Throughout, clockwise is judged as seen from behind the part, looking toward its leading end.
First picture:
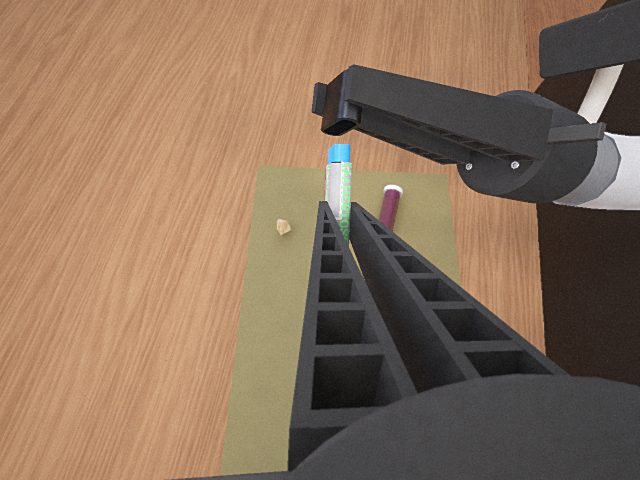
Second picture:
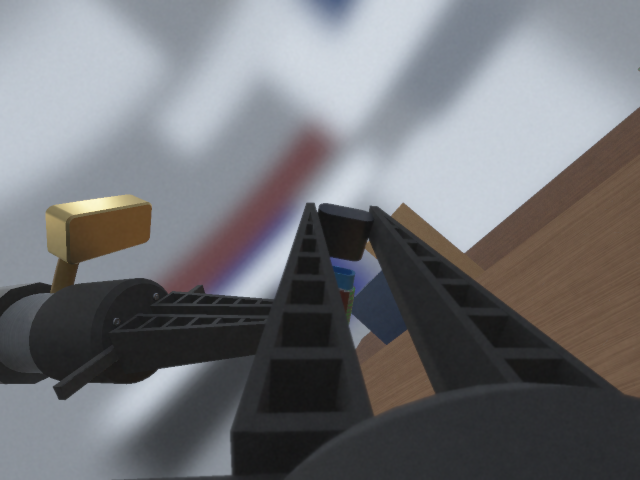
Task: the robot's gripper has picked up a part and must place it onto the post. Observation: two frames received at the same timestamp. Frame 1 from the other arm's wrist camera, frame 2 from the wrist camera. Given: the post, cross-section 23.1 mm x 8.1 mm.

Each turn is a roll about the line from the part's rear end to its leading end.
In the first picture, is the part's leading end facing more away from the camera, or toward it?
Toward
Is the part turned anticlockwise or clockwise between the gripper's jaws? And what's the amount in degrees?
Clockwise, 5 deg
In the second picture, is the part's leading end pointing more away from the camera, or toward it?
Away
